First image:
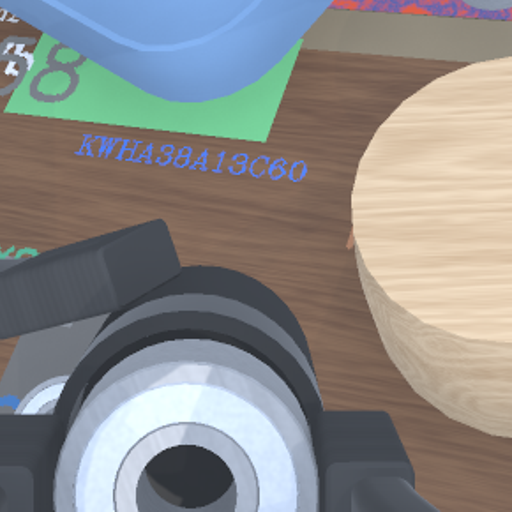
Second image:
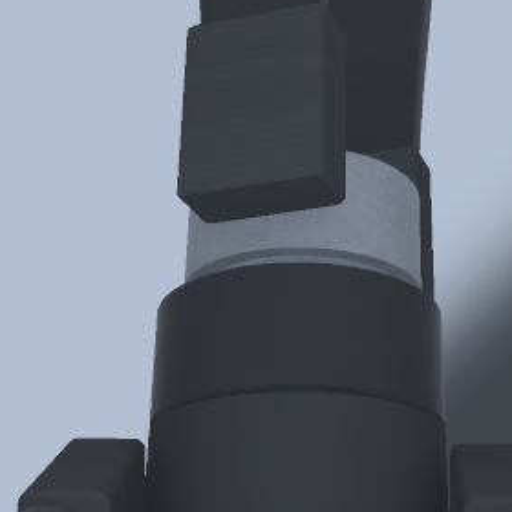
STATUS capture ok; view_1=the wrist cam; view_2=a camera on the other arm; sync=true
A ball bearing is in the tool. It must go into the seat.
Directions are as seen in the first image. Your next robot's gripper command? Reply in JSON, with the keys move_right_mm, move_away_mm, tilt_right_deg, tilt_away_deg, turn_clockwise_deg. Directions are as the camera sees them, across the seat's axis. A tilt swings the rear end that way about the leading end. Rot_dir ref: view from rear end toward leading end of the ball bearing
{"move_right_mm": -0.4, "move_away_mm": -0.2, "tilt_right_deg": 0, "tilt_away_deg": 0, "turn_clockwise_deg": 0}
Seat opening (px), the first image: (188, 453)
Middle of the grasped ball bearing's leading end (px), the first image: (191, 461)
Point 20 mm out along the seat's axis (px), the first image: (180, 503)
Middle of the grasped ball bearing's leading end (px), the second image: (303, 295)
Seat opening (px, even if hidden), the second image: (299, 316)
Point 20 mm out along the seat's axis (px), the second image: (302, 171)
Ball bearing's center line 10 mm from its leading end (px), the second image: (304, 222)
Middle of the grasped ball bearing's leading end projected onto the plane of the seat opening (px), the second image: (302, 317)
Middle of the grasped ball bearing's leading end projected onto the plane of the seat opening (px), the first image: (192, 455)

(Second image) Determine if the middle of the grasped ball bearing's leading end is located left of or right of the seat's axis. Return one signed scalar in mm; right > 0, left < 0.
0.4
